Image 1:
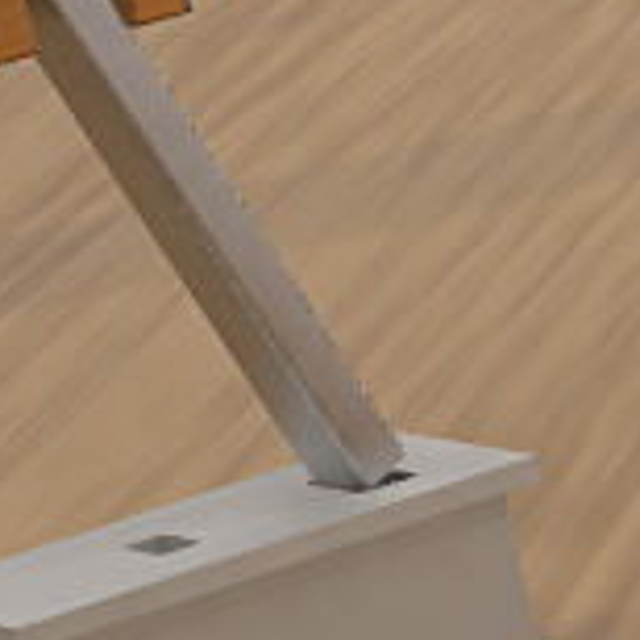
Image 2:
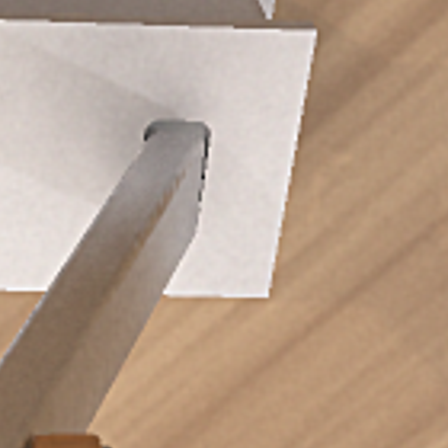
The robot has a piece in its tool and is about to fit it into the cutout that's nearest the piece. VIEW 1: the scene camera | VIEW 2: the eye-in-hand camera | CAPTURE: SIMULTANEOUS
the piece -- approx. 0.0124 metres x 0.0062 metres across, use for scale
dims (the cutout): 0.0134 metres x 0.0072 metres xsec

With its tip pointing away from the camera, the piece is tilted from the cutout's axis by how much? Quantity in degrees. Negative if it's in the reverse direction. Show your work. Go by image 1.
If it were straight, the piece would be seen about 78° from end-on
It's seen about 67° from end-on
Its tail end leans 78 - 67 = 11° towards the camera, so its tip points away from the camera
Answer: +11
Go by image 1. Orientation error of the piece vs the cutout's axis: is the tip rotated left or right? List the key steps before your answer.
Tip at [359, 466]
50 mm back along its center line: [112, 88]
If it were straight, that would be at [253, 9]
The difference has a component of 154.7 px left
At about 9.81 px/mm, that's 154.7 / 9.81 = 15.8 mm
Its tail end leans asin(15.8 / 50) = 18° that way, so its tip points right
Answer: Right
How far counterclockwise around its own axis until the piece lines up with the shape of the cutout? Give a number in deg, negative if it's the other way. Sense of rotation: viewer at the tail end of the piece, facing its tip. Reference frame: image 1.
-3
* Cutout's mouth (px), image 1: [361, 479]
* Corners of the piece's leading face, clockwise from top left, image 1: [308, 478], [349, 442], [410, 453], [368, 490]
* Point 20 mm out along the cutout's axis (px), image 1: [319, 298]
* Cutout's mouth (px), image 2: [171, 177]
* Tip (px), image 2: [173, 184]
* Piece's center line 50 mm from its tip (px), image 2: [18, 440]
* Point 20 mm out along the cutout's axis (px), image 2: [194, 265]
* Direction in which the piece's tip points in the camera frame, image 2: [0.37, -0.60, 0.71]
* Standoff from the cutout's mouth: 1.4 mm
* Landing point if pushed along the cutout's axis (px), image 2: [172, 179]
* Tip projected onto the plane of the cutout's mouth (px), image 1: [362, 479]
